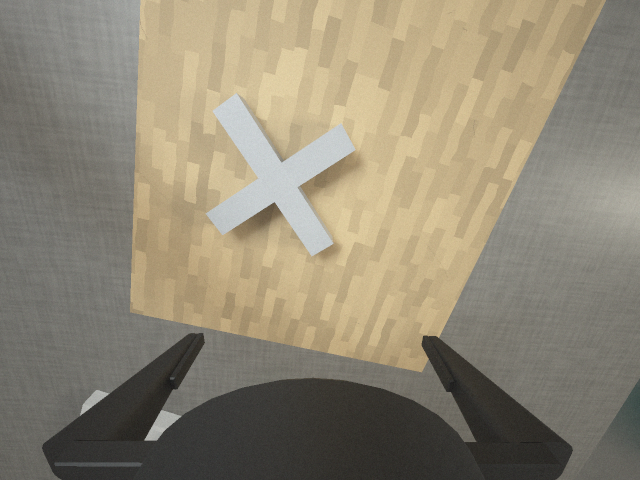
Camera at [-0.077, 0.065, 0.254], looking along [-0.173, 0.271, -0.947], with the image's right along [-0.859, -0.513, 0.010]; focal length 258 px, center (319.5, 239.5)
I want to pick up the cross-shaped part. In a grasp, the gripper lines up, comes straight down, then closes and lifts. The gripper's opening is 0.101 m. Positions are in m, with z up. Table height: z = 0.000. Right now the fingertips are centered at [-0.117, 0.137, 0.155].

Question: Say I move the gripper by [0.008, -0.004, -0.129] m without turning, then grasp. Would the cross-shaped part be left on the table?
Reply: Yes.

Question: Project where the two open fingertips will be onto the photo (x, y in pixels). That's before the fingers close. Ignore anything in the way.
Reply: [256, 236] and [365, 238]

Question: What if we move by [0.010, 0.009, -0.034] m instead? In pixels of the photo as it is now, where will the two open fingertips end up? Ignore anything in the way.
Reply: [206, 302] and [377, 304]

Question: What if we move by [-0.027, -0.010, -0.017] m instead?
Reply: [272, 322] and [460, 325]

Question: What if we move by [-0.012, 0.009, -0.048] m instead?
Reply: [246, 304] and [399, 306]

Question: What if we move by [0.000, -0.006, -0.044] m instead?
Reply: [238, 281] and [400, 283]

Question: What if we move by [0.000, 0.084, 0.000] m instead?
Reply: [144, 446] and [328, 447]

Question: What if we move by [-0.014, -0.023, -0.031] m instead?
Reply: [266, 281] and [445, 284]

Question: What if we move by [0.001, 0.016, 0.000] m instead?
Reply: [188, 360] and [399, 362]

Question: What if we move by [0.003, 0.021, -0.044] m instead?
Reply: [216, 312] and [372, 314]
